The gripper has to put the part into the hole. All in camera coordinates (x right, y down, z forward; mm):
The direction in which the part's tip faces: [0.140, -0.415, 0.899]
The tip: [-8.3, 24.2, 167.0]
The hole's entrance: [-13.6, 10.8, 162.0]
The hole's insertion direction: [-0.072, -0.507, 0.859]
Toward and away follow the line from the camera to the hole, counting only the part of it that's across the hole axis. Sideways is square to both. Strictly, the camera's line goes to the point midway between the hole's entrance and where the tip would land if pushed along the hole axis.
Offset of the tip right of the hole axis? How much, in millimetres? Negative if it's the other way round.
5

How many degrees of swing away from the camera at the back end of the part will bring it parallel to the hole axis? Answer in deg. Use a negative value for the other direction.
6

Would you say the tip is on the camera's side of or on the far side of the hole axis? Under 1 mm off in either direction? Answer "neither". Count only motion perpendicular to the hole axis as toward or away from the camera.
far side

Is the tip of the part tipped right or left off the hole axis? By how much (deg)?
right, 12°
